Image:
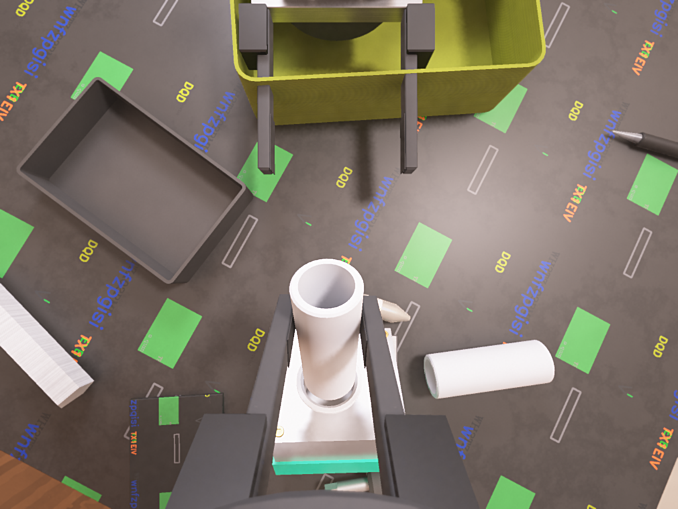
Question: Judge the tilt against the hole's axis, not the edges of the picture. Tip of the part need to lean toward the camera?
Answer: Yes
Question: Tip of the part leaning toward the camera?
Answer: No
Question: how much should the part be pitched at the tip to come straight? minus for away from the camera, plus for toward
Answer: +2°
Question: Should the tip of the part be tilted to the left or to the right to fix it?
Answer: The tip should be tilted to the left.
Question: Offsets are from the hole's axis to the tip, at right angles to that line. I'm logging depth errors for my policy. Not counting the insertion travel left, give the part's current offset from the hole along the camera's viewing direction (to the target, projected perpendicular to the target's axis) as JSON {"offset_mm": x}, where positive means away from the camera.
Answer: {"offset_mm": -1}
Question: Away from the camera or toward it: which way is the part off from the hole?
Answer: toward
